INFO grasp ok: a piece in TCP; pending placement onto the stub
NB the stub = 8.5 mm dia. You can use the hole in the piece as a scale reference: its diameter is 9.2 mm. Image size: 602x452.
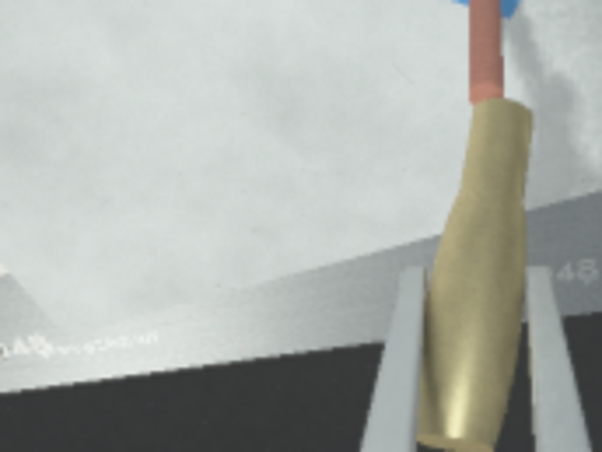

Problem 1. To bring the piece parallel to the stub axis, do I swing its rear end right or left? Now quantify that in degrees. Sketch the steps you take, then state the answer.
Leading end at (503, 114)
50 mm back along its center line: (471, 324)
If it were straight, that would be at (510, 290)
The difference has a component of 39.9 px left
At about 5.19 px/mm, that's 39.9 / 5.19 = 7.7 mm
Its rear end leans asin(7.7 / 50) = 9° that way, so its leading end points right
Answer: 9° right
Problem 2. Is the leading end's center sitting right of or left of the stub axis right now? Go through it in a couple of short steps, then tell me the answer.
Leading end at (503, 114), stub at (486, 96)
Gap along the axis ≈ 7.2 mm
Pushed straight on, it lands at (502, 94)
Its miss has a component of 16.4 px right
Scale that way ≈ 4.26 px/mm
Offset = 16.4 / 4.26 = 3.8 mm
Answer: right
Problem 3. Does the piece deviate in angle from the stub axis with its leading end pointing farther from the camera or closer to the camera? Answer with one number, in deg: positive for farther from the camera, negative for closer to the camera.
-17
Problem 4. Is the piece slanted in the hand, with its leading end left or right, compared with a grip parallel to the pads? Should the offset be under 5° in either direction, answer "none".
right
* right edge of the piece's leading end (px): (534, 117)
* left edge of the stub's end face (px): (468, 97)
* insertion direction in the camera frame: [0.00, -0.71, 0.70]
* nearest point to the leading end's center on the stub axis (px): (486, 116)
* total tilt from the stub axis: 19°
